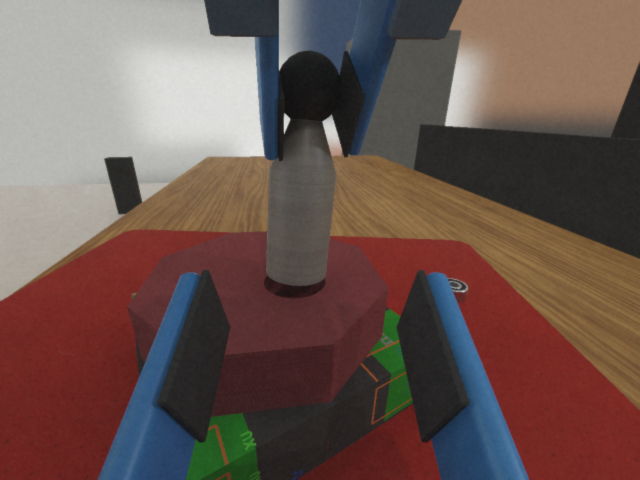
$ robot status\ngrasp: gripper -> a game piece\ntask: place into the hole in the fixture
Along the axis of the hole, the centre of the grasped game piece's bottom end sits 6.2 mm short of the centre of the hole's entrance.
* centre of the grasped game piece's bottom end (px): [296, 272]
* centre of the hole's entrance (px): [294, 280]
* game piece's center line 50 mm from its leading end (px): [303, 159]
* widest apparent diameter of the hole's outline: 62 px
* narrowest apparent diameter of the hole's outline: 32 px
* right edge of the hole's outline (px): [325, 280]
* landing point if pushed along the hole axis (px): [296, 284]

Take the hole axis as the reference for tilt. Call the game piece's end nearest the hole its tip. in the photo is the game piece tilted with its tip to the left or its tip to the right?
left

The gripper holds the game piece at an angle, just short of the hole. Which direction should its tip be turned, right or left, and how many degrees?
Right, 4 degrees

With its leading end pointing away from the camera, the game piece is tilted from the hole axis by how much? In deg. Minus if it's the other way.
-3

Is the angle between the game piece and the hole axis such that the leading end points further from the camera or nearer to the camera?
nearer

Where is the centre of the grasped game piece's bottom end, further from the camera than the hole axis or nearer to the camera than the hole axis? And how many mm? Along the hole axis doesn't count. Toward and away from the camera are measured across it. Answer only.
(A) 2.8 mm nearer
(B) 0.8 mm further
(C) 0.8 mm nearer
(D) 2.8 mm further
A

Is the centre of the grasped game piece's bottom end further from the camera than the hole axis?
no
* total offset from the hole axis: 2.9 mm
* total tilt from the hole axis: 5 degrees
